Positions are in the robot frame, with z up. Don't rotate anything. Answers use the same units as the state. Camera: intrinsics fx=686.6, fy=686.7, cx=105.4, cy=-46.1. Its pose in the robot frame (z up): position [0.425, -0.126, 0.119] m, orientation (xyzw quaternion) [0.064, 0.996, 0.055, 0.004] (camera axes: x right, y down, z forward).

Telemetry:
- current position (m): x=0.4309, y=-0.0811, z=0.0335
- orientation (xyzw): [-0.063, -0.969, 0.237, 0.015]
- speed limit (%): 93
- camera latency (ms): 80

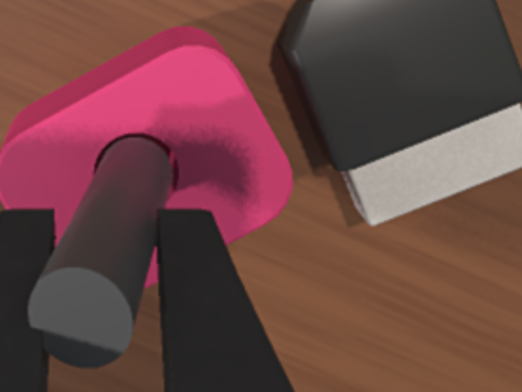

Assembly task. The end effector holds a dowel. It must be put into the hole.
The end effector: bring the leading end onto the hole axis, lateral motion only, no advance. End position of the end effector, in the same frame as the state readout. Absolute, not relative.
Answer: x=0.4310, y=-0.0803, z=0.0335
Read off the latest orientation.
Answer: [-0.063, -0.969, 0.237, 0.015]
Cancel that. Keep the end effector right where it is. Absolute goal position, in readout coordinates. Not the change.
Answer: x=0.4309, y=-0.0811, z=0.0335
